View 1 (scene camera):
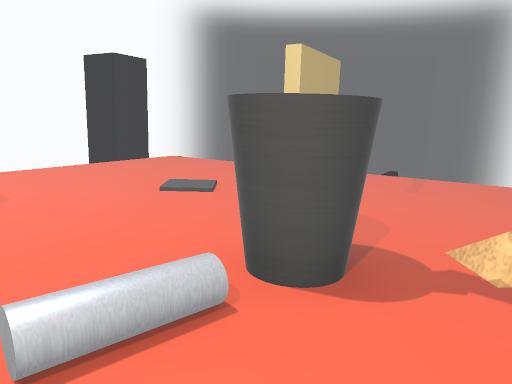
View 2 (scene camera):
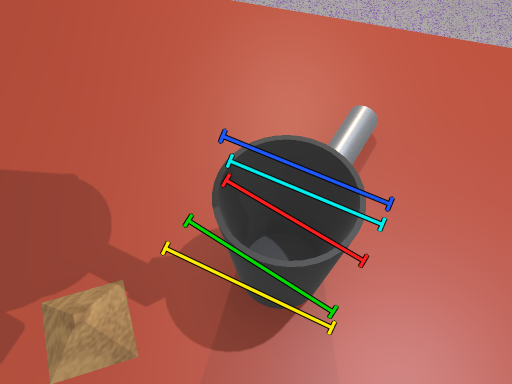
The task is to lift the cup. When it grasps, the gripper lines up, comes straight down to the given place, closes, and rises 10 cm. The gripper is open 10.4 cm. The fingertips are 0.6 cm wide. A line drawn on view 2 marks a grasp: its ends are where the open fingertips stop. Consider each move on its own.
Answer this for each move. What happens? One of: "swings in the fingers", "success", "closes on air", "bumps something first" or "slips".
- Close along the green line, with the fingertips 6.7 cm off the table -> slips
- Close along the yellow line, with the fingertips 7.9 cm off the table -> closes on air
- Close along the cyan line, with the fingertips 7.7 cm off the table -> success
